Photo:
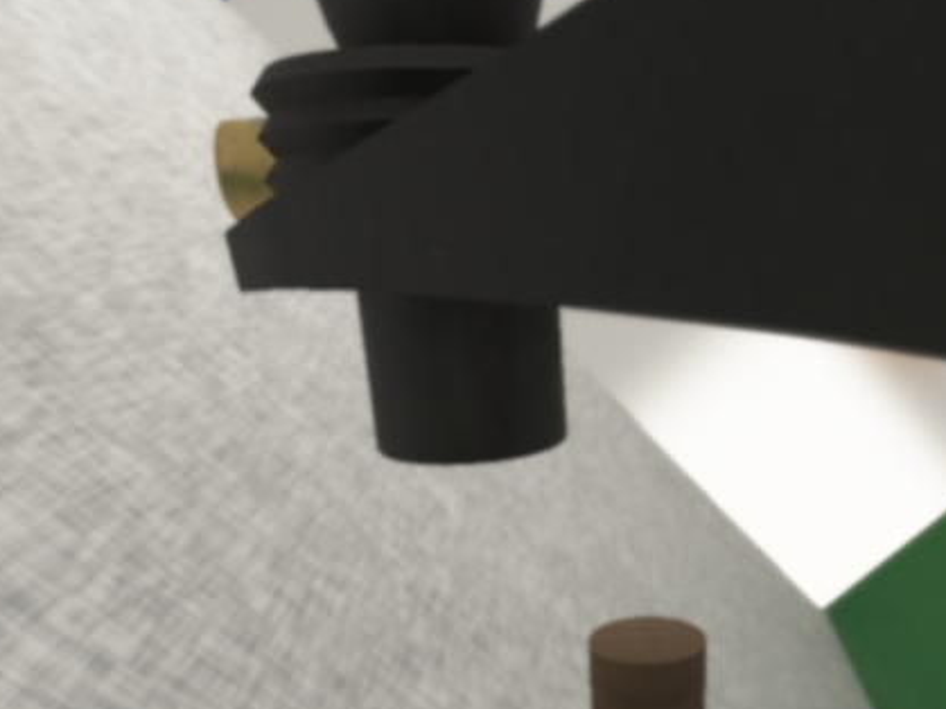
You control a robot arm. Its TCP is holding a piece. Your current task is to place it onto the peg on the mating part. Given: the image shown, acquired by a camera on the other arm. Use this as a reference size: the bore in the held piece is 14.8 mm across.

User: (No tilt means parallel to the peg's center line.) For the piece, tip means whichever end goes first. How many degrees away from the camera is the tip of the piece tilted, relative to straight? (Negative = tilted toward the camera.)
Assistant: 3°

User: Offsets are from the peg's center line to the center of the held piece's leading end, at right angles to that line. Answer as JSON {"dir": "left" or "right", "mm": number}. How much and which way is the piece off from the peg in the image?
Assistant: {"dir": "left", "mm": 18}
